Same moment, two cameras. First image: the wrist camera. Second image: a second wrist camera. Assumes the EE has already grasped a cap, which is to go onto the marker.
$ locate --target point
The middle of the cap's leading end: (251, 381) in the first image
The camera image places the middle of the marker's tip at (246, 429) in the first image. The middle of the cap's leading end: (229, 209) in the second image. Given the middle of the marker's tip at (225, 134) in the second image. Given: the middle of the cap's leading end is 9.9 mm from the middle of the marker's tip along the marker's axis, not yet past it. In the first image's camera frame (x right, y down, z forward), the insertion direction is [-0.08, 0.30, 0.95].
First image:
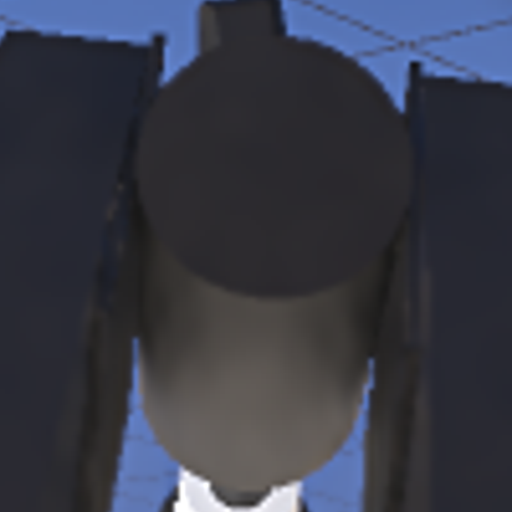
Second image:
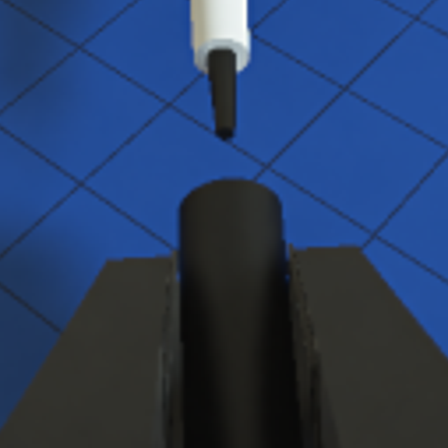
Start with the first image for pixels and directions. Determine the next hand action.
It's lined up and straight, so push it straight on.
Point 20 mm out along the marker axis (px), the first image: (257, 327)
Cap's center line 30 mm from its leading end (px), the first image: (271, 200)
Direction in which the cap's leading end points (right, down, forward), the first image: [-0.08, 0.30, 0.95]
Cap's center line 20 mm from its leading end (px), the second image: (239, 387)
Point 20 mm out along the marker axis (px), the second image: (234, 294)
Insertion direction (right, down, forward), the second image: [-0.05, -0.63, 0.77]
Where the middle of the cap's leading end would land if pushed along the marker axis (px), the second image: (225, 134)
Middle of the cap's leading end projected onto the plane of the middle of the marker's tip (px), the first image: (246, 429)
